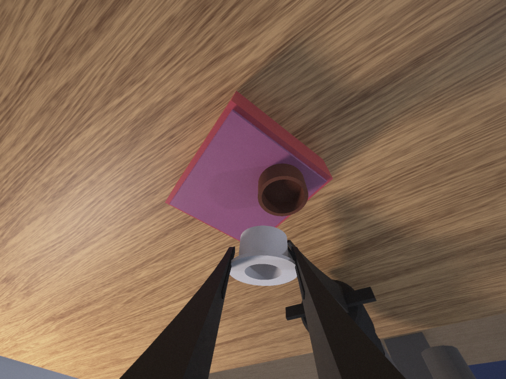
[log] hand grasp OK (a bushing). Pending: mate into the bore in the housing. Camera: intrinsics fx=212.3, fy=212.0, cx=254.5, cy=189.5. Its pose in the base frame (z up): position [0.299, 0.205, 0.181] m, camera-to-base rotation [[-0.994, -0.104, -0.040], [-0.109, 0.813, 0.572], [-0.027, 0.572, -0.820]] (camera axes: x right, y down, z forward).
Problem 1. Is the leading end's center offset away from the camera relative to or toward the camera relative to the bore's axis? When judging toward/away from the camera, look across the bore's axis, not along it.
away
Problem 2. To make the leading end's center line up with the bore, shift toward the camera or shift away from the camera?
toward
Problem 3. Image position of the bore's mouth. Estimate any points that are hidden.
[282, 197]
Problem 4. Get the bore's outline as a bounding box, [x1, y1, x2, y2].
[261, 179, 304, 213]
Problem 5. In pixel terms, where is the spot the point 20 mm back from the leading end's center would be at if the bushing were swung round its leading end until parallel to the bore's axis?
[263, 265]
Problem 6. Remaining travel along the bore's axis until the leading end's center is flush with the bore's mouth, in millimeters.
28.3 mm
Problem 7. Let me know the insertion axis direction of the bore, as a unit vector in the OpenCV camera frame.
[0.03, -0.57, 0.82]
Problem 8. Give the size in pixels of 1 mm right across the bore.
1.4
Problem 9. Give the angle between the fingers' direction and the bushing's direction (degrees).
32 deg
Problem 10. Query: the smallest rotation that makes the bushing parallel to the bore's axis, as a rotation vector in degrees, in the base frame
[11, 0, 0]
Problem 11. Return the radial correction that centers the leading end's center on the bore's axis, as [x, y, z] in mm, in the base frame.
[-12.4, -14.9, 0.0]
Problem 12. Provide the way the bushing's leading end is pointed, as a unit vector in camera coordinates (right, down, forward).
[0.04, -0.71, 0.70]
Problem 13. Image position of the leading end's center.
[263, 239]
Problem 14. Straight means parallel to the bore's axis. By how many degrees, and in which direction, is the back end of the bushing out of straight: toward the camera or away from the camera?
10°, away from the camera
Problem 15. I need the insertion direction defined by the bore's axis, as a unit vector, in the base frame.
[0.00, 0.00, -1.00]
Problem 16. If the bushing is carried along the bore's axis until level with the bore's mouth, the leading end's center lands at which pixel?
[263, 211]
